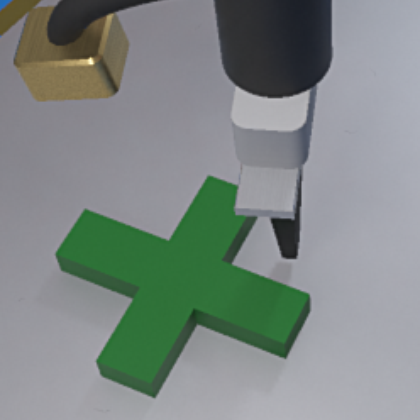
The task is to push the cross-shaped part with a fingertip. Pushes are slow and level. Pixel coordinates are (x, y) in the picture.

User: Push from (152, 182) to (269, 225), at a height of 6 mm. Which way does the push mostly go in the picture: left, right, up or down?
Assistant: right

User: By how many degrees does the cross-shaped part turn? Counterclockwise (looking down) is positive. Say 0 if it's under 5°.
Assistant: -34
